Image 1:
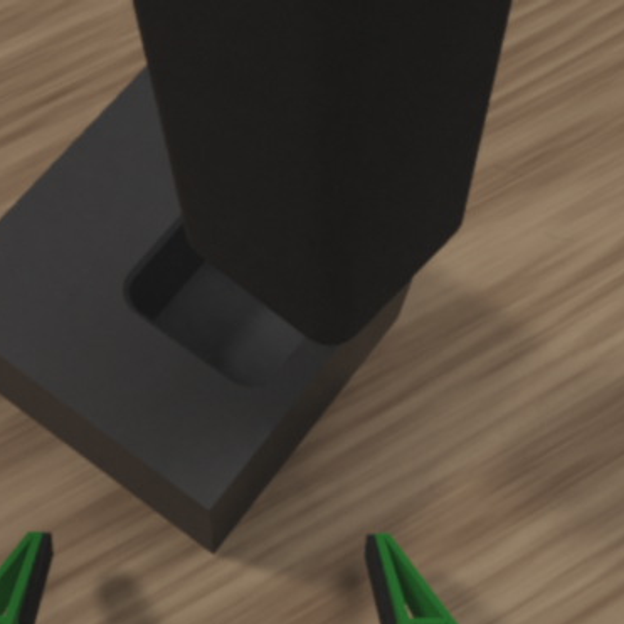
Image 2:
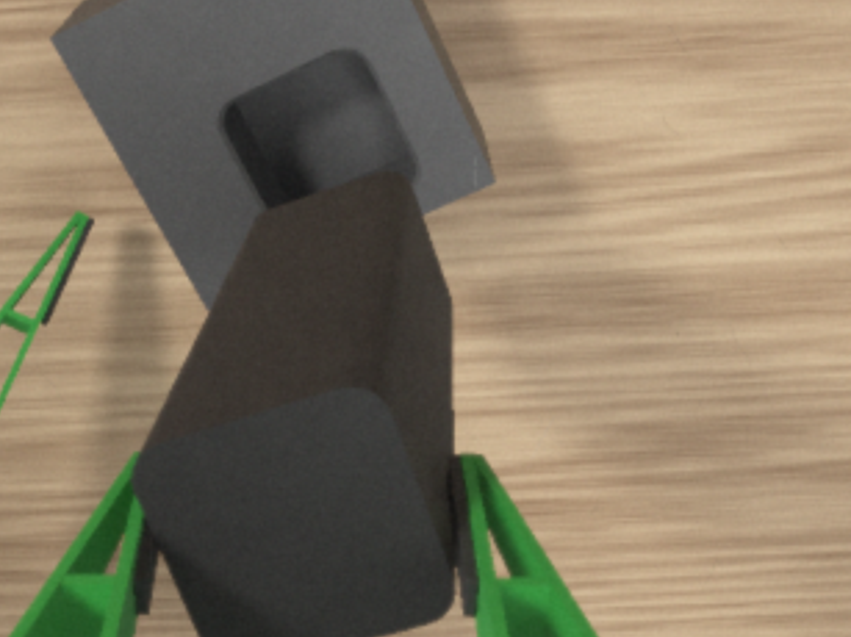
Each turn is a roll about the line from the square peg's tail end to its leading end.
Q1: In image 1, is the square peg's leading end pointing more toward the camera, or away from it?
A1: away
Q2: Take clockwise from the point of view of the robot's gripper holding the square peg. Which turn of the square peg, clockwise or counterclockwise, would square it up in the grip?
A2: clockwise
